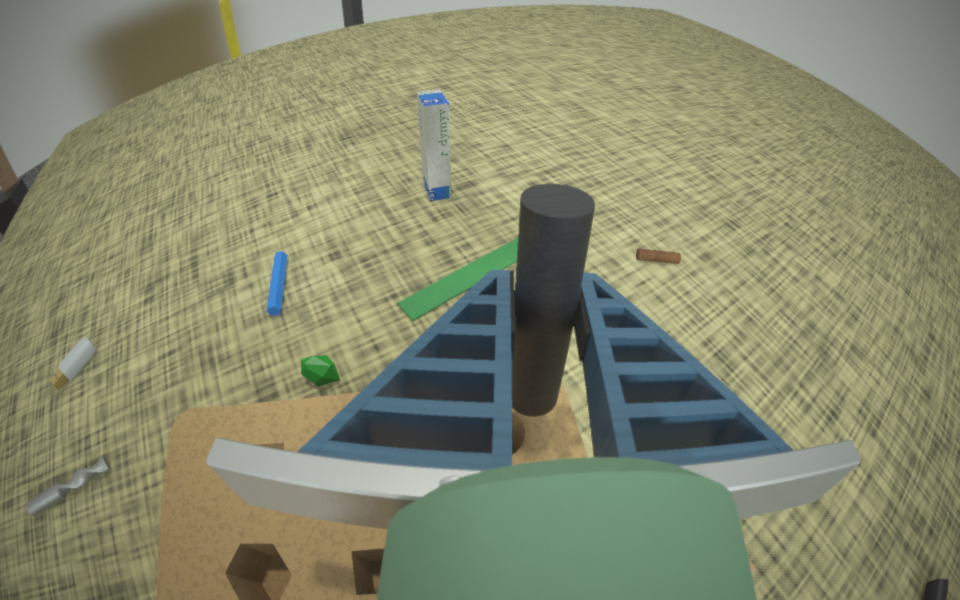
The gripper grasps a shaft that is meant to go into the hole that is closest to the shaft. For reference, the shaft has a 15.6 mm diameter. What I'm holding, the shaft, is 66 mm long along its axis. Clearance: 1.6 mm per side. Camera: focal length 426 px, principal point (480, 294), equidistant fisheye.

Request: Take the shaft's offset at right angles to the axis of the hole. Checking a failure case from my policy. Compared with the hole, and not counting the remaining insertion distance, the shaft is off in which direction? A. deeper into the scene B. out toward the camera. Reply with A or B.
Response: A
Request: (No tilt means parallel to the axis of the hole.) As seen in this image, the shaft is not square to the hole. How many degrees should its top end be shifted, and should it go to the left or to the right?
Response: 3 degrees, to the right
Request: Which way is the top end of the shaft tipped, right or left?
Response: It's tipped left.
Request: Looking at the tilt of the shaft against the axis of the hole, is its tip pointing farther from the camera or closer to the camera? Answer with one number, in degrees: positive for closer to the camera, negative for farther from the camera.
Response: 8
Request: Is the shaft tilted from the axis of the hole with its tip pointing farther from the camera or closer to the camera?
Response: Closer
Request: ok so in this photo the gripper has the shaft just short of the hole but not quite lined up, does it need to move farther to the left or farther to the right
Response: farther to the left
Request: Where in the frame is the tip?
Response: (532, 395)
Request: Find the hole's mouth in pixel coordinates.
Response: (497, 430)
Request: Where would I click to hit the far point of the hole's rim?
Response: (502, 406)
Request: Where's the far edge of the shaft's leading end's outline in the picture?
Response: (535, 376)
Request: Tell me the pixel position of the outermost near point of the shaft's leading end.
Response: (529, 416)
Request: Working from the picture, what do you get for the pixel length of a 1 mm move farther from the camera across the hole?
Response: 2.7
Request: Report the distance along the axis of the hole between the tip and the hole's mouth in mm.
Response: 16.7 mm
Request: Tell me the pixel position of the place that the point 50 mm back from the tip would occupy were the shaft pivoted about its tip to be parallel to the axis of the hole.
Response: (558, 283)
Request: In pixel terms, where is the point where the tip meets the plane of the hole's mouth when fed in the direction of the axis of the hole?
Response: (526, 418)
